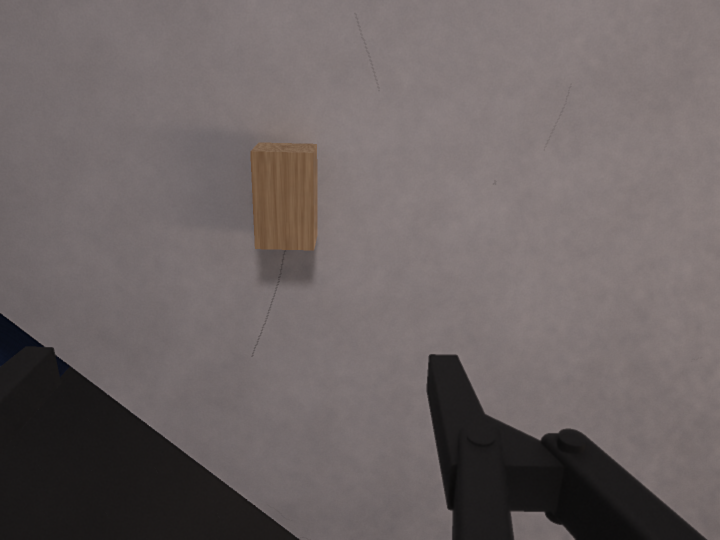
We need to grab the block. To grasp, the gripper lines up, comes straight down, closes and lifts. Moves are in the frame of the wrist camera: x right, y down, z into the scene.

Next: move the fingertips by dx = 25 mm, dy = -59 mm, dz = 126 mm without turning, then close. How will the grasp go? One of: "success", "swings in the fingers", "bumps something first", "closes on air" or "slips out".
bumps something first

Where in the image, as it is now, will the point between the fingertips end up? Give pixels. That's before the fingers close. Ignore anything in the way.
(357, 184)

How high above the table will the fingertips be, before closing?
10 mm
